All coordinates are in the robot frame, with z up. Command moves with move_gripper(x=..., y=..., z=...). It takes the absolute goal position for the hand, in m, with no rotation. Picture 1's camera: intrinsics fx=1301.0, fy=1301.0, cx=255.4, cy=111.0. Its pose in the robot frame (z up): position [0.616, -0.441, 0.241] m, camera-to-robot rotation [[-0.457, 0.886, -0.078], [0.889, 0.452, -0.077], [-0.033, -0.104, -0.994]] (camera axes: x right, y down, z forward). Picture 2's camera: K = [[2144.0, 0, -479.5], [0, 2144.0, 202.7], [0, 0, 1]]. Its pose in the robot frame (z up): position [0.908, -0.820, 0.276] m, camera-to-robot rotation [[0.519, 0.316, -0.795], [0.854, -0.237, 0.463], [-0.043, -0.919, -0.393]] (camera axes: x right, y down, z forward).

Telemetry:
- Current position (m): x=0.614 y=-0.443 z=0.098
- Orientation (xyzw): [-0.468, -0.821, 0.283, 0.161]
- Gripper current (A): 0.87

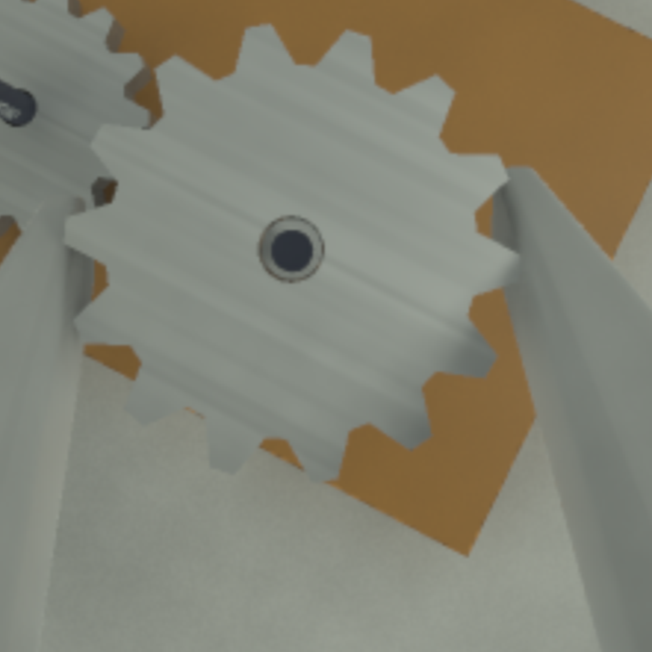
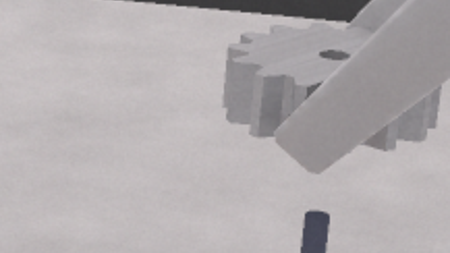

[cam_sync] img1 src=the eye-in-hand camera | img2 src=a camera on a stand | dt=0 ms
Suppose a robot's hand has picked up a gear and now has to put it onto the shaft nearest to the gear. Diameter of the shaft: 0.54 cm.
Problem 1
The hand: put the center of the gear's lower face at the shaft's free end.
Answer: move_gripper(x=0.614, y=-0.443, z=0.074)
